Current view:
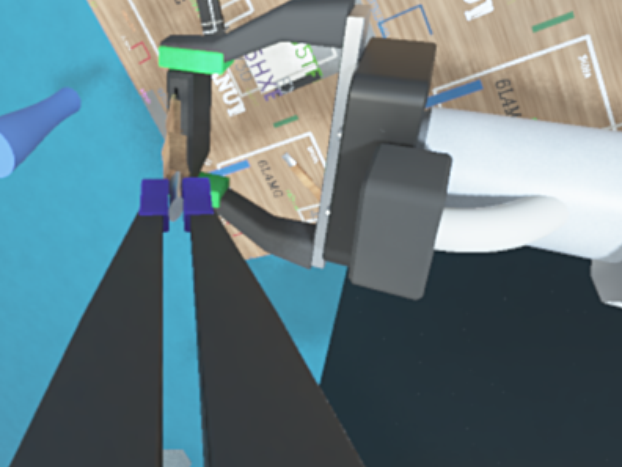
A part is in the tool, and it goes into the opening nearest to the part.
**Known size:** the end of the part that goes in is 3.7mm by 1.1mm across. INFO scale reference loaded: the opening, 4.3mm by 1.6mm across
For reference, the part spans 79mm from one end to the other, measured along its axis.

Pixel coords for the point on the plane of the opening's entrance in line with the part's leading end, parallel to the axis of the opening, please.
[174, 95]
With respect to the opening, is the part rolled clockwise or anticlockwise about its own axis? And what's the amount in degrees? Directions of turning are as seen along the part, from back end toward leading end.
Hard to tell from this view: probably between 25.0° clockwise and 18.0° anticlockwise. I'd look again from closer, or from another side.
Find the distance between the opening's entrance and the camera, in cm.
22.7 cm
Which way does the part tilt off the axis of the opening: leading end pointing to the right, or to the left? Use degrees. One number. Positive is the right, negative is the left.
-17.1
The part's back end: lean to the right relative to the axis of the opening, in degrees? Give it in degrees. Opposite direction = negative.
17.1
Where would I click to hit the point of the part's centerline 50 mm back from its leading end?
[174, 159]
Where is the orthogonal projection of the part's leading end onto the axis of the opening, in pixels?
[174, 95]
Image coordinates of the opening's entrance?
[175, 92]
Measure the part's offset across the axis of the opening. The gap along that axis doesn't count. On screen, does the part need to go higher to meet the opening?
Yes
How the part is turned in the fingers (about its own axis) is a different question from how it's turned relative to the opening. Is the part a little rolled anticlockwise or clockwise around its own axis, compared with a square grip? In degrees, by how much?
Hard to tell from this view: probably between 54.0° clockwise and 10.0° clockwise. I'd look again from closer, or from another side.
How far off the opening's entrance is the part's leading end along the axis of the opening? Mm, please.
2.9 mm
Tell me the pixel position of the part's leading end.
[172, 98]
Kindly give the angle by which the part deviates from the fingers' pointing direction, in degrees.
0.0°
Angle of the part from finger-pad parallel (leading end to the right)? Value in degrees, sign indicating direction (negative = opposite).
0.0
